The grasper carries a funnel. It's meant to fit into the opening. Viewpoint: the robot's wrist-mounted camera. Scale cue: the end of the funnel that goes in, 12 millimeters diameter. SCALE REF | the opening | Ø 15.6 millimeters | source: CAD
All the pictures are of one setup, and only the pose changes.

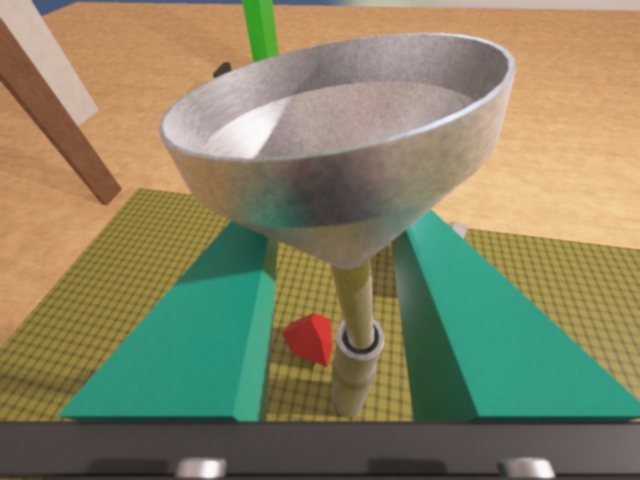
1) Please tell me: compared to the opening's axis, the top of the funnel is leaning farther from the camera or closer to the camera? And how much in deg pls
farther, 6°
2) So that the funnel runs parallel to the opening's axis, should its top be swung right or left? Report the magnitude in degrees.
right, 10°
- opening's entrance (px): (360, 335)
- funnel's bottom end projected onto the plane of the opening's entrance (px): (359, 343)
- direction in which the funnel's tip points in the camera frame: [0.17, 0.73, 0.67]

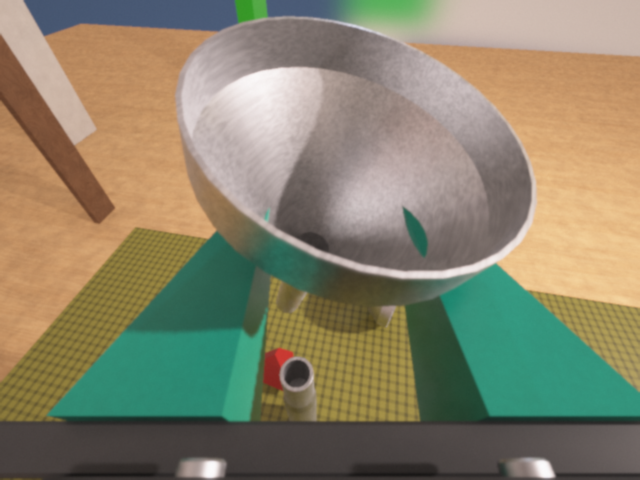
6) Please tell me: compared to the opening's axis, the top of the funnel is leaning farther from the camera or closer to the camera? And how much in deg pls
closer, 13°
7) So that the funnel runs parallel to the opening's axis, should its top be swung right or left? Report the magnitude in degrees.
left, 11°
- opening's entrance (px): (296, 373)
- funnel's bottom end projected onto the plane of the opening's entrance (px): (295, 362)
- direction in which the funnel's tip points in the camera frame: [-0.23, 0.51, 0.83]

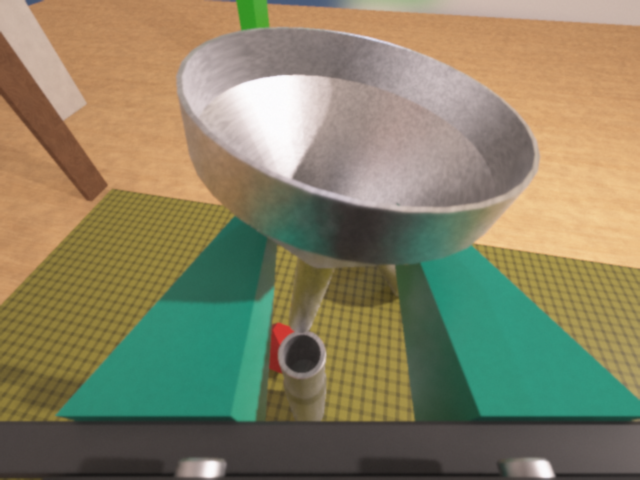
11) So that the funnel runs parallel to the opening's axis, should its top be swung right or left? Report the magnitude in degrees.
left, 9°
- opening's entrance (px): (301, 353)
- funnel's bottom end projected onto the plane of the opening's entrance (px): (301, 330)
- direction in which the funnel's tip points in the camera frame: [-0.16, 0.64, 0.75]

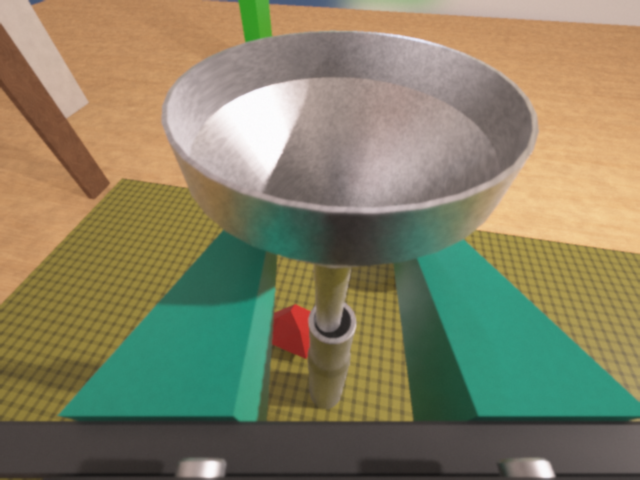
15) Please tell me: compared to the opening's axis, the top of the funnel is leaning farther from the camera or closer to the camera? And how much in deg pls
0°
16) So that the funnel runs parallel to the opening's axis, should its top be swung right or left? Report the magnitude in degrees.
0°
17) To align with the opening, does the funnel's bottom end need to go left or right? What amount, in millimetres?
right, 2 mm
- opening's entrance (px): (332, 319)
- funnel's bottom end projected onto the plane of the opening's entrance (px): (328, 320)
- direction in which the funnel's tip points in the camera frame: [0.00, 0.64, 0.77]

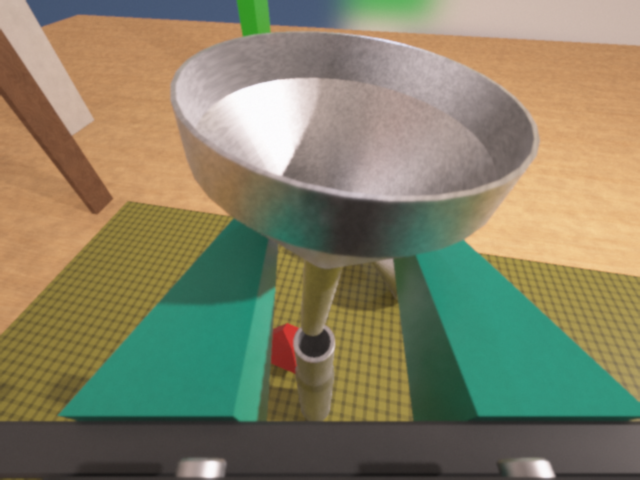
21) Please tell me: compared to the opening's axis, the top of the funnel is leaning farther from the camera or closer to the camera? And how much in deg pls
closer, 1°
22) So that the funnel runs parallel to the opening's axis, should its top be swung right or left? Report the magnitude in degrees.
left, 5°
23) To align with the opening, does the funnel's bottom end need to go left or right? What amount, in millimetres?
right, 1 mm
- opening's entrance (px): (314, 341)
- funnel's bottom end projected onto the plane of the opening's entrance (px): (312, 347)
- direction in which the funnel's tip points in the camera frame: [-0.09, 0.66, 0.75]

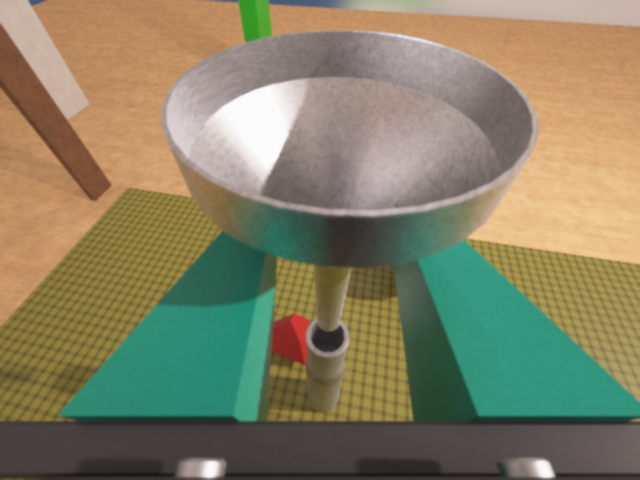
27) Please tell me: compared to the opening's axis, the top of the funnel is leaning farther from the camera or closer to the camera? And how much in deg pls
0°
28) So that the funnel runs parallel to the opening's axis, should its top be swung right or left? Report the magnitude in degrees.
0°
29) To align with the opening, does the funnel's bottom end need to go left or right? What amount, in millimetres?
0 mm
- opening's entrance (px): (327, 335)
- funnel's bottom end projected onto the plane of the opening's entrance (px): (327, 335)
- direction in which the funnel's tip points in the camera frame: [0.00, 0.63, 0.77]
